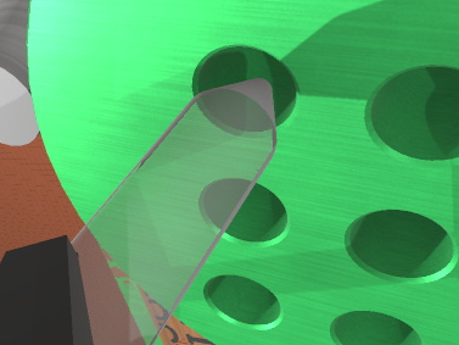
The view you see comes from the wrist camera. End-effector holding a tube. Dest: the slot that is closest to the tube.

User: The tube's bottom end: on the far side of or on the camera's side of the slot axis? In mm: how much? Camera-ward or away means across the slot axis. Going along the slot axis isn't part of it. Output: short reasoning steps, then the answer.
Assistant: Tip at [260, 88], slot at [244, 93]
Gap along the axis ≈ 1.7 mm
Pushed straight in, it lands at [262, 85]
Its miss has a component of 16.0 px towards the camera
Scale that way ≈ 2.73 px/mm
Offset = 16.0 / 2.73 = 5.9 mm
Answer: Camera's side, 5.9 mm
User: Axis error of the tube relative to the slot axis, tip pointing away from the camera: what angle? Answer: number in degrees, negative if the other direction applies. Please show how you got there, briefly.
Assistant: If it were straight, the tube would be seen about 37° from end-on
It's seen about 36° from end-on
Its tail end leans 37 - 36 = 1° towards the camera, so its tip points away from the camera
Answer: 1
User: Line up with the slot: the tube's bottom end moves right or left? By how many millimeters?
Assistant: Left, 3.6 mm
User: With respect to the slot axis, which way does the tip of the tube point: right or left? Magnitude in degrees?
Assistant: Right, 5 degrees
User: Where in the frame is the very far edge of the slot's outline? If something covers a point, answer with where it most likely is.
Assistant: [225, 127]
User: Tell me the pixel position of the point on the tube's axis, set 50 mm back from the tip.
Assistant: [188, 186]
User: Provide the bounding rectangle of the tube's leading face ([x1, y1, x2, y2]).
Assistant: [249, 77, 271, 98]
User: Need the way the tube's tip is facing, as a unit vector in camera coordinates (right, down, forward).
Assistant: [0.53, -0.61, 0.59]
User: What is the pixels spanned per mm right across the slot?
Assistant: 3.3
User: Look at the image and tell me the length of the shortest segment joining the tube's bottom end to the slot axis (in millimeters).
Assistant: 6.9 mm
